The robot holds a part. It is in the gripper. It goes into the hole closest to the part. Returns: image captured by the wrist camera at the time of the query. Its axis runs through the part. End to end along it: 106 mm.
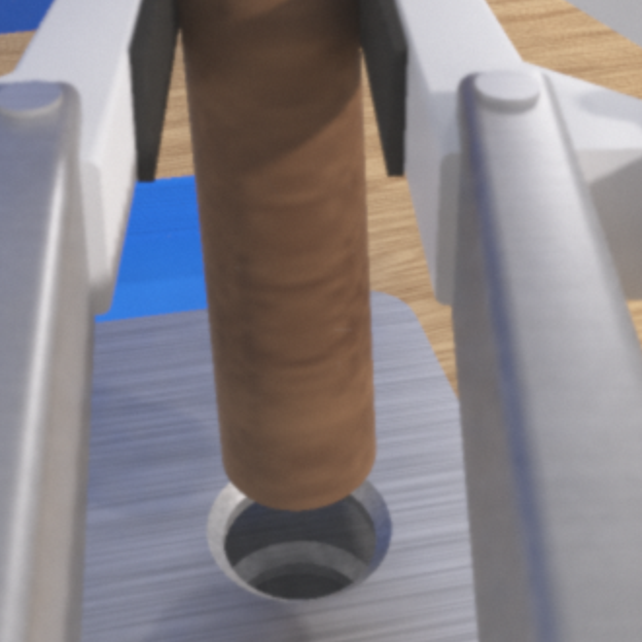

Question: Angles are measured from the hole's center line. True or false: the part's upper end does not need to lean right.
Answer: false
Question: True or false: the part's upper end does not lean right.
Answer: true
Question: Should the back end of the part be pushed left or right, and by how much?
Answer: Right, 3°
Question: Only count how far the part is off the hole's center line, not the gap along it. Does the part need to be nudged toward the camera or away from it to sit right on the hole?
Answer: Toward it
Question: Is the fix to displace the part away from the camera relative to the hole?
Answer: No
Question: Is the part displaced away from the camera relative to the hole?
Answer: Yes
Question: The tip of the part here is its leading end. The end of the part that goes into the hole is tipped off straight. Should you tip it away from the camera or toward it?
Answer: toward
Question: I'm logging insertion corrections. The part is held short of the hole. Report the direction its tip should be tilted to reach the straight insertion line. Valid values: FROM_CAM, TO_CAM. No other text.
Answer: TO_CAM
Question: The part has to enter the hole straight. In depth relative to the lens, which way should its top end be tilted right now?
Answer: Away from the lens
